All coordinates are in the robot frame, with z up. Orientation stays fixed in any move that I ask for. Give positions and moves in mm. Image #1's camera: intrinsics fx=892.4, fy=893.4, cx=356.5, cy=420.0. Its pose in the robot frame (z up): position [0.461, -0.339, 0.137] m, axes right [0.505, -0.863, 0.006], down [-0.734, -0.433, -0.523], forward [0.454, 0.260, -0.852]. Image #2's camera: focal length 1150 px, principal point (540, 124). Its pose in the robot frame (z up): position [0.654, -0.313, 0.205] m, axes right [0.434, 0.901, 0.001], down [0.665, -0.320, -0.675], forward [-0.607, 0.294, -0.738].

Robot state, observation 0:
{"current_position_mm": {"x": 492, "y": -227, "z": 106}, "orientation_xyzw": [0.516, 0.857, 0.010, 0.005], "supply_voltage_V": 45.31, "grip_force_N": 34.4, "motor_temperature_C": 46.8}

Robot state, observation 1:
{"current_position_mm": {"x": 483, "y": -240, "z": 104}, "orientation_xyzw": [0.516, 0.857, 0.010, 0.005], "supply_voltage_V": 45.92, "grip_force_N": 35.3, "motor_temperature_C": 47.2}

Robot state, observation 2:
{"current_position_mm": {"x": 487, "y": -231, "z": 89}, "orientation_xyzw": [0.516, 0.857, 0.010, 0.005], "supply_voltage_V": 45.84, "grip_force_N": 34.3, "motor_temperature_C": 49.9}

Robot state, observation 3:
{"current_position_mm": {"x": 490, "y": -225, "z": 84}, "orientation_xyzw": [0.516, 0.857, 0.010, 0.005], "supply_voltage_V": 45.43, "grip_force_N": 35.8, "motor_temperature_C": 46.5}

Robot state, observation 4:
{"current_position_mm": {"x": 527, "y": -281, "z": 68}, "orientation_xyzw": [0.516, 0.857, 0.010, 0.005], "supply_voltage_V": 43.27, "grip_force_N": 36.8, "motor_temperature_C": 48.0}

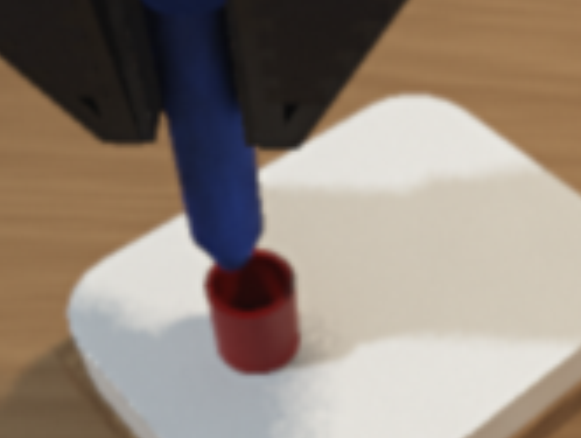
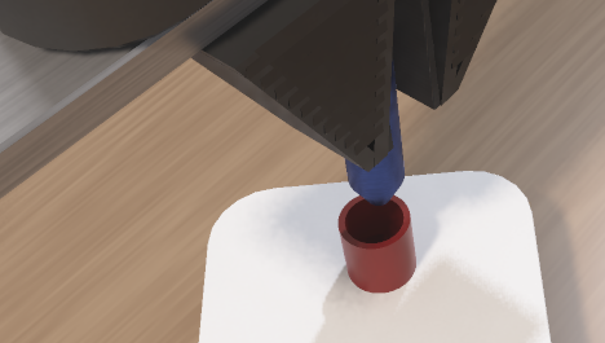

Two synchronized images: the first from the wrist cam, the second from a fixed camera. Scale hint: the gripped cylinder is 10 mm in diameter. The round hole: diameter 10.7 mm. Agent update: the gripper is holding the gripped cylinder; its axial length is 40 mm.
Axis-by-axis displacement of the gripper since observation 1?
{"x": 44, "y": -41, "z": -36}
